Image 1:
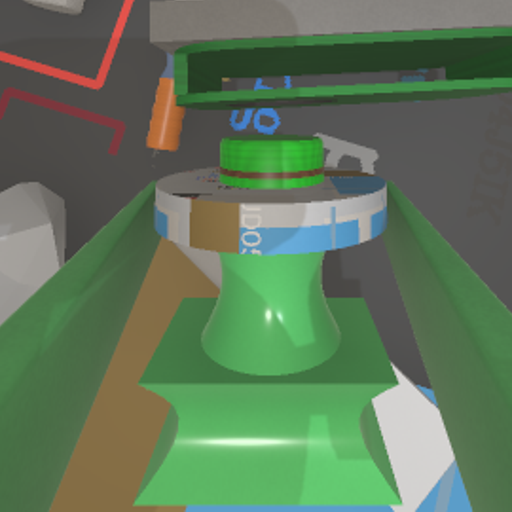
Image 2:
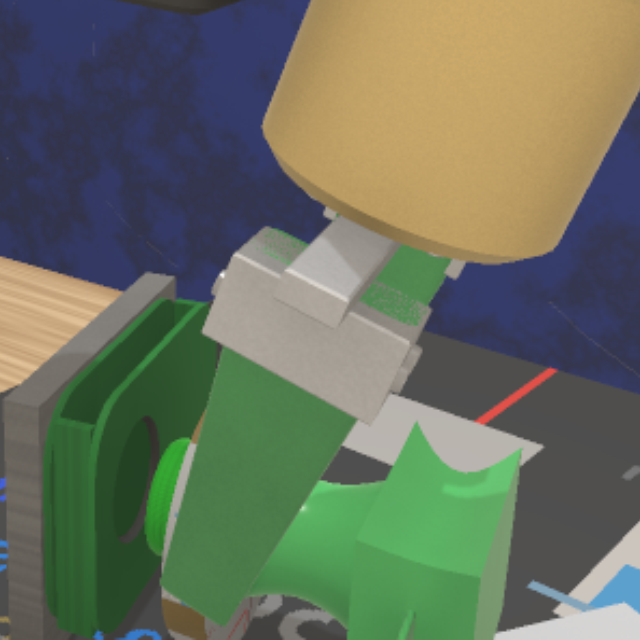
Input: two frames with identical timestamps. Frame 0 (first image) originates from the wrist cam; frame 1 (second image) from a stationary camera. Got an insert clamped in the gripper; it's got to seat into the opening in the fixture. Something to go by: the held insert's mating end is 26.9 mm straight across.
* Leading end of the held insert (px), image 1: [272, 137]
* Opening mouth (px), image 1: [282, 103]
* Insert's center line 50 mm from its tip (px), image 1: [271, 342]
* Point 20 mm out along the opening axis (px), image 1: [285, 181]
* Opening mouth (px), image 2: [137, 479]
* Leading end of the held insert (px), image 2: [168, 494]
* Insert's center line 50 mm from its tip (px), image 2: [391, 563]
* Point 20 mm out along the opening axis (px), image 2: [219, 499]
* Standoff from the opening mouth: 8.8 mm
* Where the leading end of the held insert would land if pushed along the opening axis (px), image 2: [132, 486]
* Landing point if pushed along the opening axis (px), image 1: [270, 104]
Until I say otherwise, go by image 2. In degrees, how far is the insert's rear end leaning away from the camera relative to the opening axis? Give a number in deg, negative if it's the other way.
-1.3
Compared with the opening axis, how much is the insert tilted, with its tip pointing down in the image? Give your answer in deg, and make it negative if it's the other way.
-3.1
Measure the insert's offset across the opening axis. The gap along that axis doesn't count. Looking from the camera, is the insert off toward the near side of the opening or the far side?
Near side
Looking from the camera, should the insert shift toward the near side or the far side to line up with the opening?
Far side
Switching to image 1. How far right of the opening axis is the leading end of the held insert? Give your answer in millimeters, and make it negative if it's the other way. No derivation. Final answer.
-3.1
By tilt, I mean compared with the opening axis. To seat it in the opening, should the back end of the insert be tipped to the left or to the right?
right
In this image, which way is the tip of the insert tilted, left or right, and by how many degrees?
Right, 2.7 degrees
